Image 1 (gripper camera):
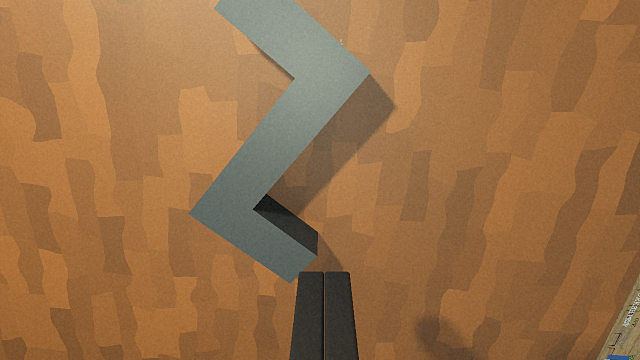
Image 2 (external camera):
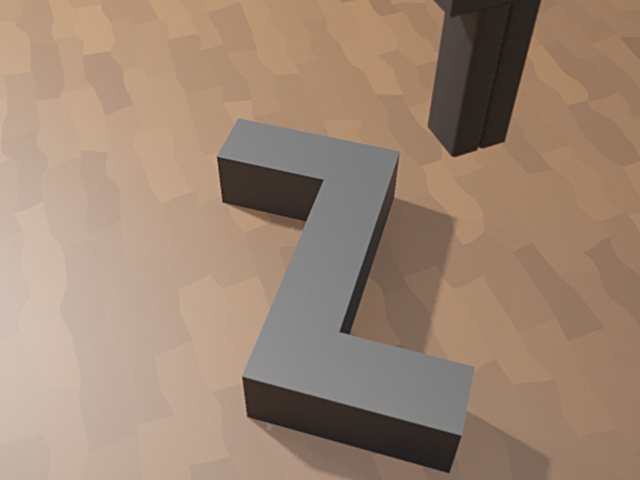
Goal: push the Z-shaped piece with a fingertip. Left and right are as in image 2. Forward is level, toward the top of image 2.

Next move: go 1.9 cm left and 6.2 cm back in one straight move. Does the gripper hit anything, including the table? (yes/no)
no
